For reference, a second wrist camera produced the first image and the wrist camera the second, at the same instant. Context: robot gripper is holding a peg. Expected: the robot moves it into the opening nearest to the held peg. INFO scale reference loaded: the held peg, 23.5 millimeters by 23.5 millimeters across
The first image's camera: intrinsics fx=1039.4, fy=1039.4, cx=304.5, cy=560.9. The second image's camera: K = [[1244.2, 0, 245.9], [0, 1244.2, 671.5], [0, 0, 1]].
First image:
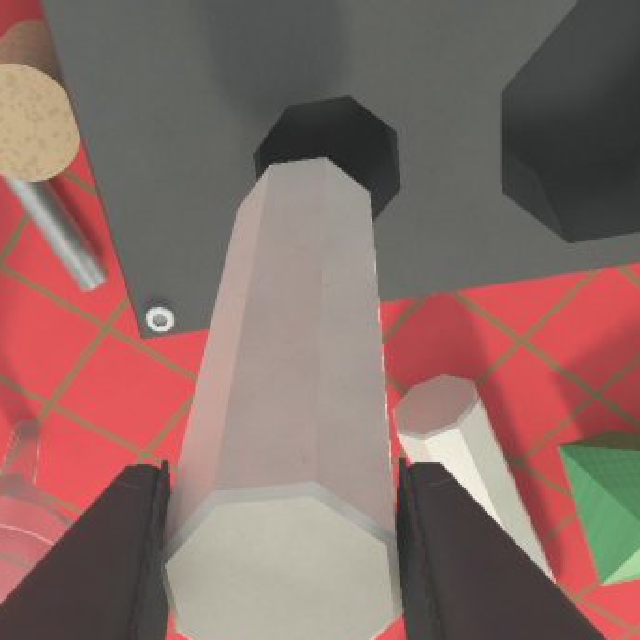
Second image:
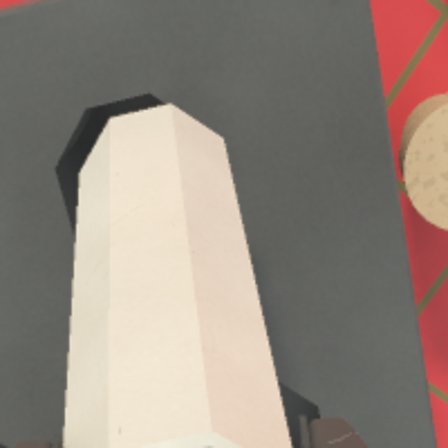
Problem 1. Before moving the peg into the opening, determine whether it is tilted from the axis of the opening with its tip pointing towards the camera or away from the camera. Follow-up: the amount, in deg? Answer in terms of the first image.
9 degrees away
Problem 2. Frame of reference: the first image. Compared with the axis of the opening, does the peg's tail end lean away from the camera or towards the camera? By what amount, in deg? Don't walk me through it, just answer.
9 degrees towards
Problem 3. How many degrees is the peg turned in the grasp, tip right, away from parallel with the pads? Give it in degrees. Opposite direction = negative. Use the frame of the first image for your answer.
3
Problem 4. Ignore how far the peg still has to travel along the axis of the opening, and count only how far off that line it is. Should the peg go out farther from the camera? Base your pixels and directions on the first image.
No
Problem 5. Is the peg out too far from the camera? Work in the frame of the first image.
Yes
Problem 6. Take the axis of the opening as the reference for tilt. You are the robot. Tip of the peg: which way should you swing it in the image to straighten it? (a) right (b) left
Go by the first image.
b
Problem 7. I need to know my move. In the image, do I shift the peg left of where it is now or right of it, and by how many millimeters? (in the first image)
Right of it, 5.1 mm
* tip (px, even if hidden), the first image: [306, 226]
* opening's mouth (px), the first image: [328, 172]
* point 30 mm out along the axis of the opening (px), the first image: [340, 252]
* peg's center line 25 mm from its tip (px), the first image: [303, 279]
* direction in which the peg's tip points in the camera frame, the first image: [0.03, -0.60, 0.80]
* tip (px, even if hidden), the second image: [158, 184]
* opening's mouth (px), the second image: [138, 183]
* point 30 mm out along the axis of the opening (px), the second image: [122, 219]
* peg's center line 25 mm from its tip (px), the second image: [163, 241]
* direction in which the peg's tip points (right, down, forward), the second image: [-0.08, -0.64, 0.77]
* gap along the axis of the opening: 1.61 cm
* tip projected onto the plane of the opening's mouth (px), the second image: [164, 167]
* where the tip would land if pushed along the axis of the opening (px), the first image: [302, 184]
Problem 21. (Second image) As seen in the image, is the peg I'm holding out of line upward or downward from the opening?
upward
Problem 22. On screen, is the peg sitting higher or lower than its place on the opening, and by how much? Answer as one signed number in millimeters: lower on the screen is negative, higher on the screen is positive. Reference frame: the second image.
+2.7 mm
